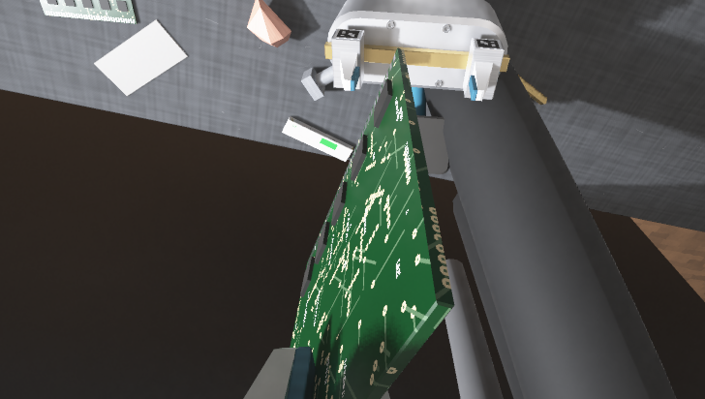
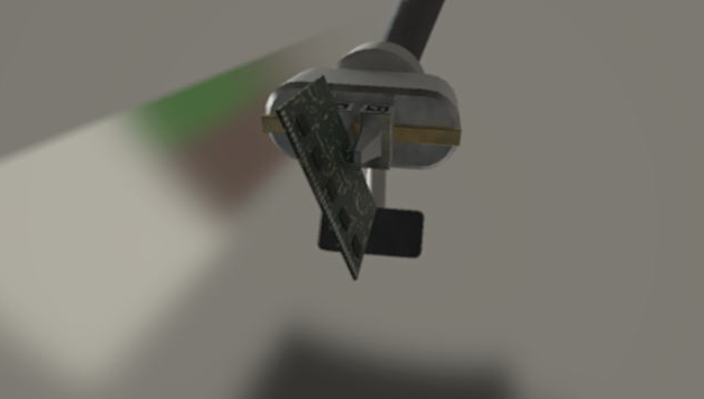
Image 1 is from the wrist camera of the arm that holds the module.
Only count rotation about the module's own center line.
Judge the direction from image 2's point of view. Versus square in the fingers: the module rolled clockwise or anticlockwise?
anticlockwise

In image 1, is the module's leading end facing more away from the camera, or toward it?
away

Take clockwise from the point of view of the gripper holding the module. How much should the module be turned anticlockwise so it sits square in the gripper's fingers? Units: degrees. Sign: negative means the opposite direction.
22

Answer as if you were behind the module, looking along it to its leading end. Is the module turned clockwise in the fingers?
yes
